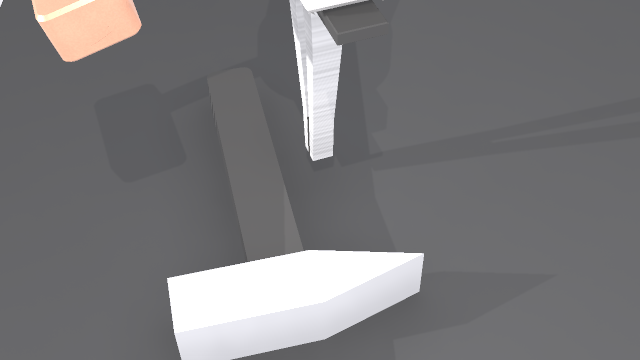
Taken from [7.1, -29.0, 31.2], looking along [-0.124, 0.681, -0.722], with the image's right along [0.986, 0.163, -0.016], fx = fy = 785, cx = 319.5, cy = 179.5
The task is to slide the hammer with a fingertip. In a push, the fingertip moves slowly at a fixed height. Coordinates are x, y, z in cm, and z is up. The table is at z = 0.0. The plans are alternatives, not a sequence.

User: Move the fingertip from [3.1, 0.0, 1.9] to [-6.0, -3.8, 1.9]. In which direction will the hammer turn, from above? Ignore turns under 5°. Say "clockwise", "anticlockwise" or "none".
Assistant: anticlockwise

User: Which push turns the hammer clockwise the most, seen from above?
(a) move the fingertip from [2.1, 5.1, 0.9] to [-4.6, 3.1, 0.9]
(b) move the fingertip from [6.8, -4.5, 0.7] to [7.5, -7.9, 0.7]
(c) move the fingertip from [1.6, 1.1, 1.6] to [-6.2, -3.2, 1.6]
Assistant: (b)

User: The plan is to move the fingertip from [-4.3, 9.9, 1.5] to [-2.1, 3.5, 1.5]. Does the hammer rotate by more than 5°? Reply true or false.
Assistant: false

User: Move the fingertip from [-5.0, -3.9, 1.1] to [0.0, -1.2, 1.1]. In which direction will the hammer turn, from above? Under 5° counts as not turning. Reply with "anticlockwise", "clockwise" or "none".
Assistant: clockwise

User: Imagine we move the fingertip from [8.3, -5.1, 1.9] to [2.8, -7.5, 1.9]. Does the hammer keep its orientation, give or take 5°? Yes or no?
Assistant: No

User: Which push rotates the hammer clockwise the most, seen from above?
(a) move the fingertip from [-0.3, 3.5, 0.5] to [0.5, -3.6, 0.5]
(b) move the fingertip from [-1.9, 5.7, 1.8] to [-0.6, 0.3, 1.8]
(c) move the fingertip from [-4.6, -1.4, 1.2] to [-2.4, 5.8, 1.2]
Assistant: (c)

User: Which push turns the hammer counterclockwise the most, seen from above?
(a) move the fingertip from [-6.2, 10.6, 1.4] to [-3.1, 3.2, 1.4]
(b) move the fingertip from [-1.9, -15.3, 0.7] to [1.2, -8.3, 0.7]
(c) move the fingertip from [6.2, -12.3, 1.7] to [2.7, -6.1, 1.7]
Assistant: (c)
